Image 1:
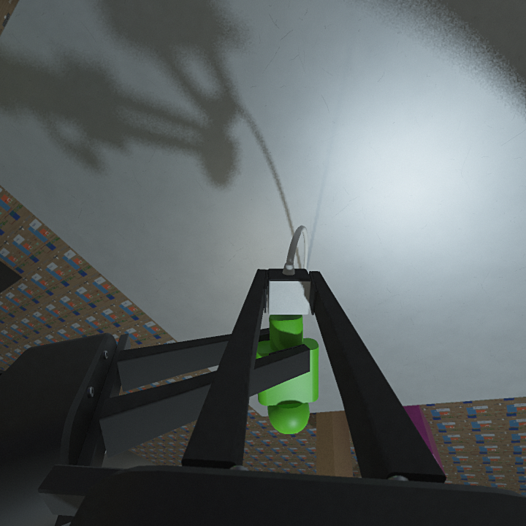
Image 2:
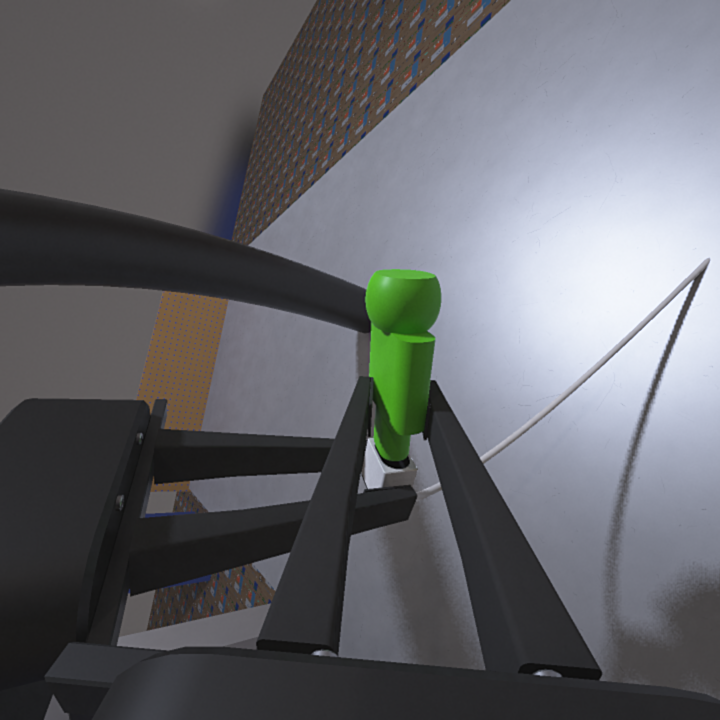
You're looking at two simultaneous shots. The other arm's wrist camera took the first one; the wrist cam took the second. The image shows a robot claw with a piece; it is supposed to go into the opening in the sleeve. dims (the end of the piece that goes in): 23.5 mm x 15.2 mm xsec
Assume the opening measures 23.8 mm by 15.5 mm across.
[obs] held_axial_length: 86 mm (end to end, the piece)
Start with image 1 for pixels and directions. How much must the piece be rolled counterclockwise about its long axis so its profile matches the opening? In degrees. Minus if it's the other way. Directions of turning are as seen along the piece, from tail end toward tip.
1.9

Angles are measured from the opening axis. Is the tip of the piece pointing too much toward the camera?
No

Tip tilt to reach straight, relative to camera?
5.3° toward the camera.

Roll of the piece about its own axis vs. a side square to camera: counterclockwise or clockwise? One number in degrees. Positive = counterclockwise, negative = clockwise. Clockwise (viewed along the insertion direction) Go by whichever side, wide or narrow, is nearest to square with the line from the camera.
-7.6

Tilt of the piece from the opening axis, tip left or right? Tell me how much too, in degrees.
4.2° left

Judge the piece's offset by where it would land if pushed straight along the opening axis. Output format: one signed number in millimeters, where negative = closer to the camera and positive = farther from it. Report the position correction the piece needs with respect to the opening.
2

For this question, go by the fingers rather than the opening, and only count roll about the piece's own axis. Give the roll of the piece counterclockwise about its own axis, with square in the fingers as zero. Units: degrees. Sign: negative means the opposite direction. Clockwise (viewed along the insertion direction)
18.3
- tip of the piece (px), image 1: (285, 315)
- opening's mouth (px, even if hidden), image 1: (286, 307)
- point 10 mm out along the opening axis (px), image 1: (286, 320)
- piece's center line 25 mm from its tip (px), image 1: (286, 348)
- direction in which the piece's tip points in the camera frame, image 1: [-0.04, -0.97, -0.22]
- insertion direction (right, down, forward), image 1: [0.02, -0.95, -0.32]
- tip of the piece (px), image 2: (390, 446)
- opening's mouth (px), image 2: (391, 452)
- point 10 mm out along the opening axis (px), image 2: (395, 437)
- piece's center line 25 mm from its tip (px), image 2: (394, 403)
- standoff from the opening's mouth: 5 mm
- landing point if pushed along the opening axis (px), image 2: (389, 454)
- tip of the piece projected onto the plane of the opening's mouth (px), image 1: (286, 309)

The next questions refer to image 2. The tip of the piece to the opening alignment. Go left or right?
right

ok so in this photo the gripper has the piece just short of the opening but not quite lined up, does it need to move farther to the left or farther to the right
farther to the right
